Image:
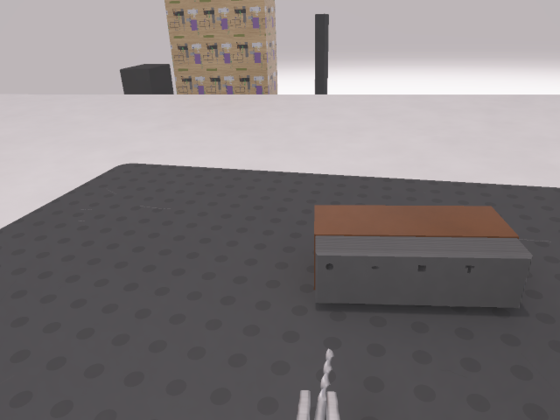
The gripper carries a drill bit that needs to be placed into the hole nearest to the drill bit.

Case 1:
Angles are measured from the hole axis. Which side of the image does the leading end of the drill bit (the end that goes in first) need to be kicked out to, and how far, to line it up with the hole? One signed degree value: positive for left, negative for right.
7°
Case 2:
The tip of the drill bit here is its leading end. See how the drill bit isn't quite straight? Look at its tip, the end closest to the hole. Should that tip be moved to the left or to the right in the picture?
Left
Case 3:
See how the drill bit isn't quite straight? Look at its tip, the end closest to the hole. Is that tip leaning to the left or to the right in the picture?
Right
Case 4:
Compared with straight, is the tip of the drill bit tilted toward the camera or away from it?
The tip is tilted 10° away from the camera.
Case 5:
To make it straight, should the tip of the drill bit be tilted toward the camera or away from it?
The tip should be tilted 10° toward the camera.
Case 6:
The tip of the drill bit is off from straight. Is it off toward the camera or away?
away
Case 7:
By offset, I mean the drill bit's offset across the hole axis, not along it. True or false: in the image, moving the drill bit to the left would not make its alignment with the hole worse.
False
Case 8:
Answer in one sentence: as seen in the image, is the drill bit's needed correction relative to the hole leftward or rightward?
Its needed correction is rightward.
